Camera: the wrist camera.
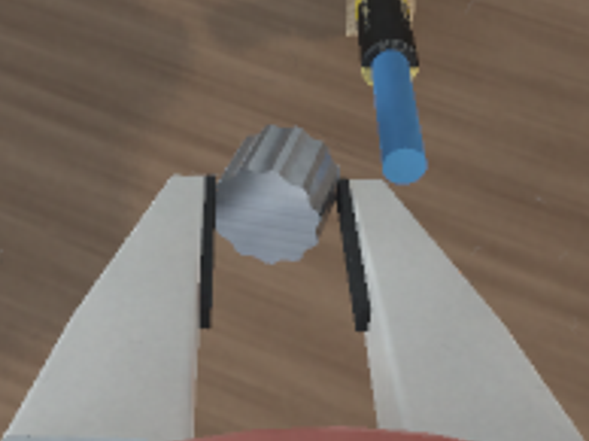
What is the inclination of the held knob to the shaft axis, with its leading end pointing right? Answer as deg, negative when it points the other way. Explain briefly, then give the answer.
Leading end at (287, 171)
10 mm back along its center line: (272, 201)
If it were straight, that would be at (286, 203)
The difference has a component of 13.9 px left
At about 5.48 px/mm, that's 13.9 / 5.48 = 2.5 mm
Its rear end leans asin(2.5 / 10) = 14° that way, so its leading end points right
Answer: 14
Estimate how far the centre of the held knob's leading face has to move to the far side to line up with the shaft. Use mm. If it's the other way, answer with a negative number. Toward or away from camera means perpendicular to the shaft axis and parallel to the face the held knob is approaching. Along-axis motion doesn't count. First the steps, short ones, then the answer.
Leading end at (287, 171), shaft at (404, 166)
Gap along the axis ≈ 3.5 mm
Pushed straight on, it lands at (288, 161)
Its miss has a component of 12.6 px to the near side
Scale that way ≈ 4.27 px/mm
Offset = 12.6 / 4.27 = 3.0 mm
Answer: 3.0
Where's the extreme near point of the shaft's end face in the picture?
(404, 148)
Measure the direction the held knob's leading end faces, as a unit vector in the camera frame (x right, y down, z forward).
[0.32, -0.59, 0.74]
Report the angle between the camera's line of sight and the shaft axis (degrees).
35
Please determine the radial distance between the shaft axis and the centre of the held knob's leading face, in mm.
22.4
